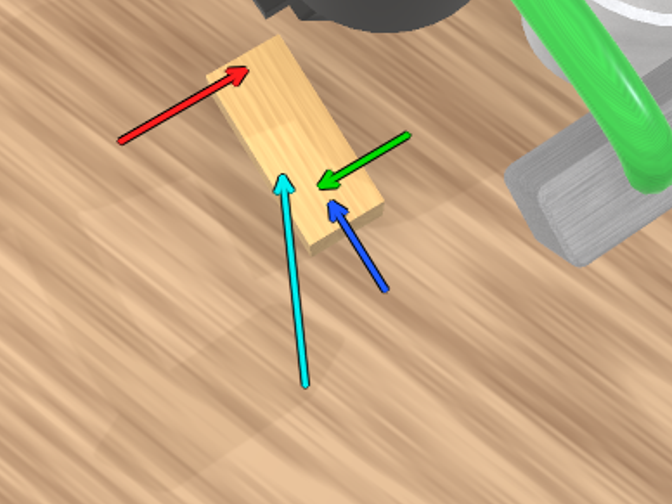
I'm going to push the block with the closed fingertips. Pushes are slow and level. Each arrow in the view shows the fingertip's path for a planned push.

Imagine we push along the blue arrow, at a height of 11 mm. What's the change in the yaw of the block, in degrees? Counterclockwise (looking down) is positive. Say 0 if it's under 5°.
0
